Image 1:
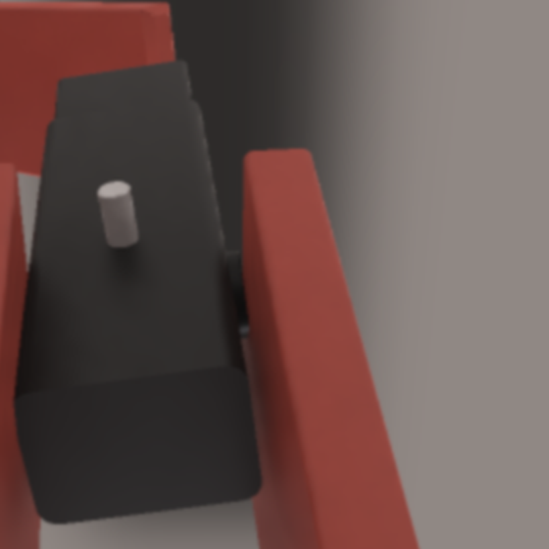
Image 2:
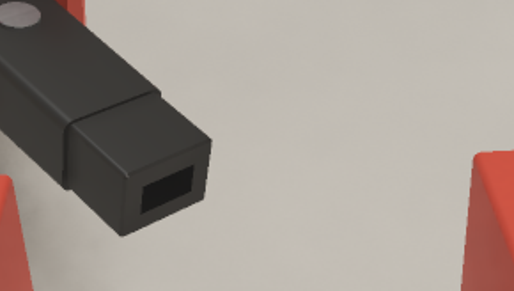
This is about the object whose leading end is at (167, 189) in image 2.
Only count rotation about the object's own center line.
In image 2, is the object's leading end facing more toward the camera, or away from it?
toward
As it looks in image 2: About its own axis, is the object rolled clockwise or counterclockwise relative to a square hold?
clockwise
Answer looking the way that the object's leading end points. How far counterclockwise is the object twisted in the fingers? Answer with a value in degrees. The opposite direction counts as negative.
7
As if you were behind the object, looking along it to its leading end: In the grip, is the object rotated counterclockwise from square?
yes
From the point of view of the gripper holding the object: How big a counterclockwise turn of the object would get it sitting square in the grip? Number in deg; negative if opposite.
-7
